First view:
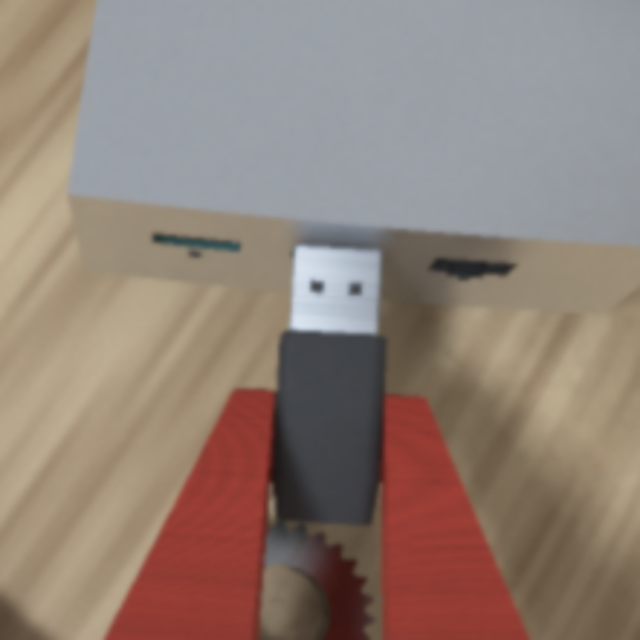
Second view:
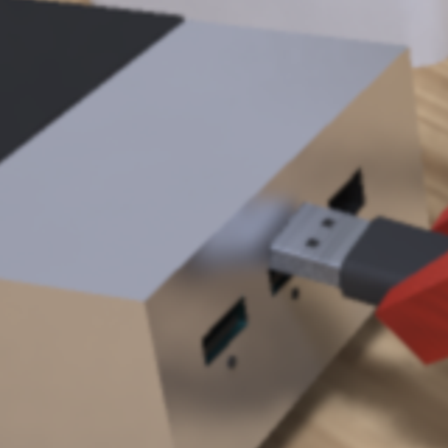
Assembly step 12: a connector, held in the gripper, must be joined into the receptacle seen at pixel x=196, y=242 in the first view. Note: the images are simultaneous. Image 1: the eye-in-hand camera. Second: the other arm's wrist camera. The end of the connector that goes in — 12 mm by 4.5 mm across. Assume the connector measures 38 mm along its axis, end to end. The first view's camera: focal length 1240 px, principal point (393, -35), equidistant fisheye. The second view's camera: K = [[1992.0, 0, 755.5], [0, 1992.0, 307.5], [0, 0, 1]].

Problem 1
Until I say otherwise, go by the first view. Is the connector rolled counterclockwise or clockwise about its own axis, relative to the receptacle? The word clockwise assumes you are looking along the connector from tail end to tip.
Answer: counterclockwise
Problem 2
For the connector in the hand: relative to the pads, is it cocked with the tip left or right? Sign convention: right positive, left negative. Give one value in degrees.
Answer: +1
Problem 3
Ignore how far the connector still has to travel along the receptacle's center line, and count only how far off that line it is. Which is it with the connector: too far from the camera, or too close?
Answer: Too close to the camera, 4.3 mm.
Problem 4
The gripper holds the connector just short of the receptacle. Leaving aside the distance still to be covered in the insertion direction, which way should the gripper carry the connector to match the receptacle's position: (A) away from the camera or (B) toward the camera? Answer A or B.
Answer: A
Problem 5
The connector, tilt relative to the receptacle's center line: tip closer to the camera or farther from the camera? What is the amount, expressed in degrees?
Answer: closer, 10°
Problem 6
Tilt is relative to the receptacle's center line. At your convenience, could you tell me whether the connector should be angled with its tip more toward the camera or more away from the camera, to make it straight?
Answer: Away
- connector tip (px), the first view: (338, 249)
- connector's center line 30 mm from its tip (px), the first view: (326, 463)
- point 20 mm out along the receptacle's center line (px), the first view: (183, 379)
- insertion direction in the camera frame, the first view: [0.03, -0.87, 0.50]
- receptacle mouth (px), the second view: (225, 331)
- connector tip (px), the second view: (286, 234)
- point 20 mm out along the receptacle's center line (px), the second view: (349, 350)
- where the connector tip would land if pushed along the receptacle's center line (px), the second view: (283, 234)
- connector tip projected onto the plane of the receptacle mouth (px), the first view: (338, 245)
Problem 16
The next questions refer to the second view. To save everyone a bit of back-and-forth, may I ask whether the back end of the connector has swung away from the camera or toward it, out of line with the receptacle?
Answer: Away
